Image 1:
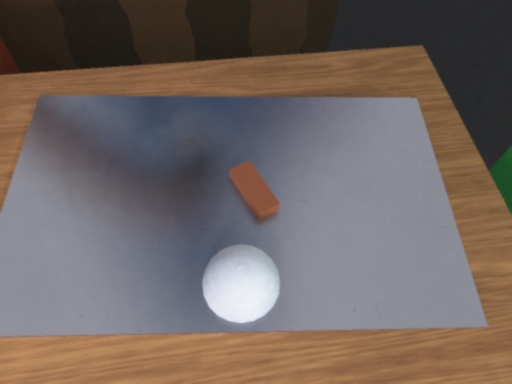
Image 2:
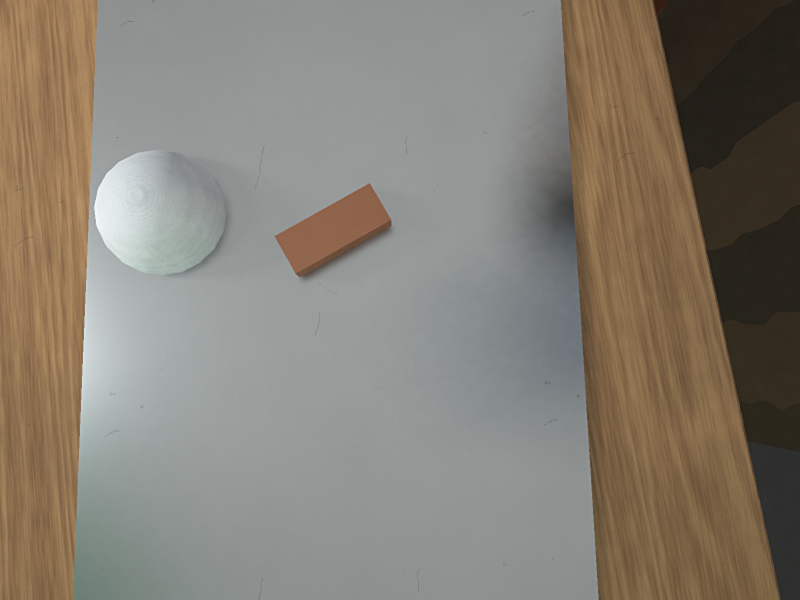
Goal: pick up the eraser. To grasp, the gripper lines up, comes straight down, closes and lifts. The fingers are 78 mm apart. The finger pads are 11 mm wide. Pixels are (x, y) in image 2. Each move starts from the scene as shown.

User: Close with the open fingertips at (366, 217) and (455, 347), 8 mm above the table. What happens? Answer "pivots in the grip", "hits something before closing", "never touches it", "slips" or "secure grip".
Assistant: hits something before closing

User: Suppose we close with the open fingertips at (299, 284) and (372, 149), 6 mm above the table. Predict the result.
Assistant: It's held firmly, and lifts cleanly.

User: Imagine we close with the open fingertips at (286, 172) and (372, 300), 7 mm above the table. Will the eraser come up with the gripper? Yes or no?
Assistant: Yes
